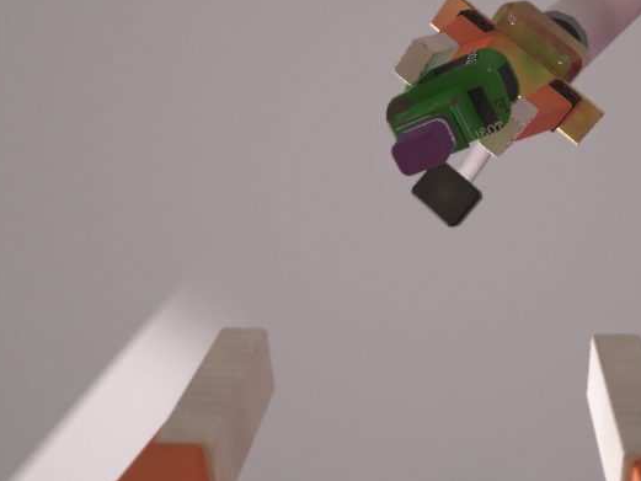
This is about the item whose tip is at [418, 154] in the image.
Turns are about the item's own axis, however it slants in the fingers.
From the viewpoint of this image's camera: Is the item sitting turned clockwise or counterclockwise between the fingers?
Clockwise
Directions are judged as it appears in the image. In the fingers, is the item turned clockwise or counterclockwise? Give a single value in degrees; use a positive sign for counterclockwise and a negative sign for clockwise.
-30
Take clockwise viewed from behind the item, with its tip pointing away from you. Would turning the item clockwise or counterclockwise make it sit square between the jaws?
Clockwise
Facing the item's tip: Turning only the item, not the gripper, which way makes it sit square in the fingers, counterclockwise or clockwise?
Counterclockwise
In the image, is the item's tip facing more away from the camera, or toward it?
Toward
